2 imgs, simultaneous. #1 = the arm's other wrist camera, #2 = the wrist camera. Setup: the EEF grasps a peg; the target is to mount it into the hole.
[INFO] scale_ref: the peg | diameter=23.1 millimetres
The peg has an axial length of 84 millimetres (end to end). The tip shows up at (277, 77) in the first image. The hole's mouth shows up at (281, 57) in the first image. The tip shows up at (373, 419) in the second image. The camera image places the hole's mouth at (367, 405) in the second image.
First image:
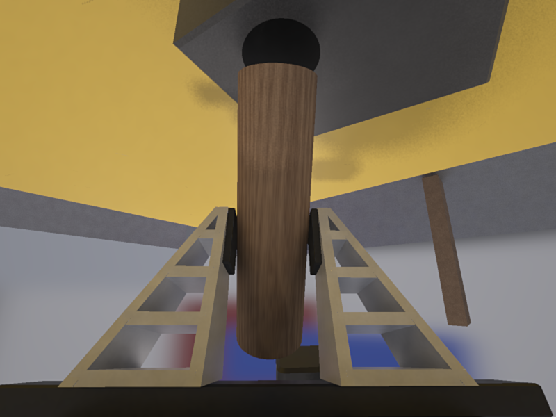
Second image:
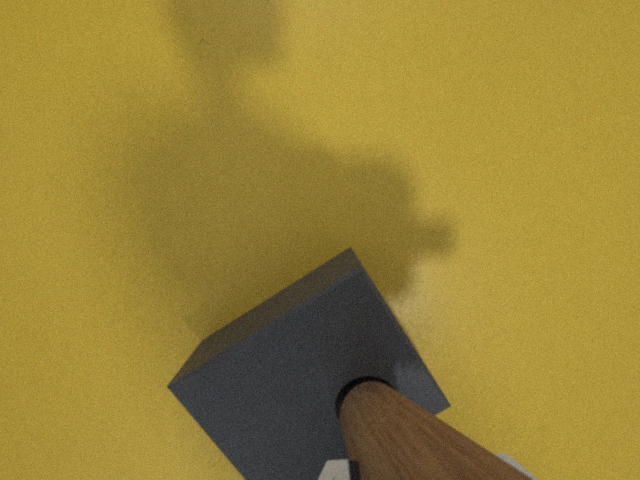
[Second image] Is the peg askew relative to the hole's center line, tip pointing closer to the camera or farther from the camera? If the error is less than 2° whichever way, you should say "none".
farther

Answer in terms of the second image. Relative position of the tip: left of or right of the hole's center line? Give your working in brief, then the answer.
Tip at (373, 419), hole at (367, 405)
Gap along the axis ≈ 7.1 mm
Pushed straight in, it lands at (370, 403)
Its miss has a component of 3.0 px right
Scale that way ≈ 2.78 px/mm
Offset = 3.0 / 2.78 = 1.1 mm
=> right

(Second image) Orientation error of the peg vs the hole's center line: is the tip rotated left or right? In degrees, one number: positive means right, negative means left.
-7
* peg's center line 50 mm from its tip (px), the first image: (272, 241)
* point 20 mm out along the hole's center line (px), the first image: (281, 113)
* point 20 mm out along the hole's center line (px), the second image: (378, 455)
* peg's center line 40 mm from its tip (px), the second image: (411, 470)
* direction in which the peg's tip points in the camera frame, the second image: [-0.04, 0.31, 0.95]
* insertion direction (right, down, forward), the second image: [-0.03, -0.18, 0.98]
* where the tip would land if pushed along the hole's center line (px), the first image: (277, 58)
